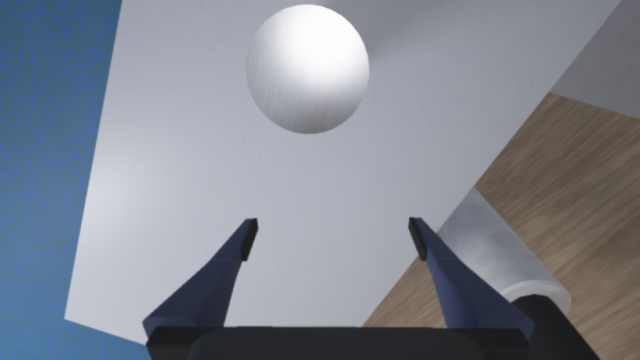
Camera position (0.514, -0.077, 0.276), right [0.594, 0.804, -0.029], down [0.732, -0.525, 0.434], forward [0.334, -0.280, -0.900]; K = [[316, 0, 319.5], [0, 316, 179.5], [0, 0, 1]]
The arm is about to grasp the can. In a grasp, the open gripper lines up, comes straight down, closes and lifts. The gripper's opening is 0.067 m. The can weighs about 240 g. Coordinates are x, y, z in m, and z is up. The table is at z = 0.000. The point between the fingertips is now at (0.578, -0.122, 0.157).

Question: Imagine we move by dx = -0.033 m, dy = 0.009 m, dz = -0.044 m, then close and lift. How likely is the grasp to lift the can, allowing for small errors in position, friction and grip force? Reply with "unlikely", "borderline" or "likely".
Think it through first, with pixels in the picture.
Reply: Open fingertips: (247, 126) and (373, 124)
Their height above the table: 0.113 m
Way in: clear.
The fingers overlap it by 0.021 m from their tips.
They meet a corner or a slope.
That's too steep for friction to hold.
Answer: unlikely
